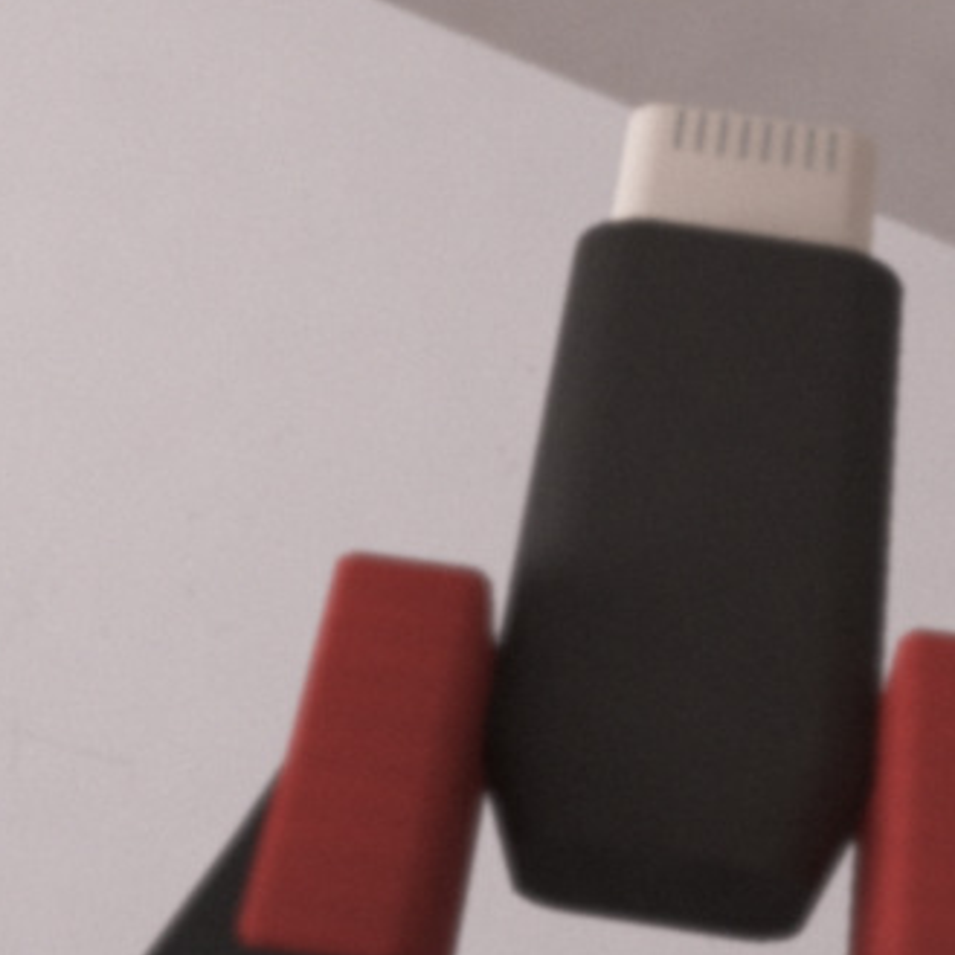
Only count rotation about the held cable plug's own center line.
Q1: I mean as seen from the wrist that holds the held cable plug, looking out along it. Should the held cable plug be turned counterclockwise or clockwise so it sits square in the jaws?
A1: counterclockwise
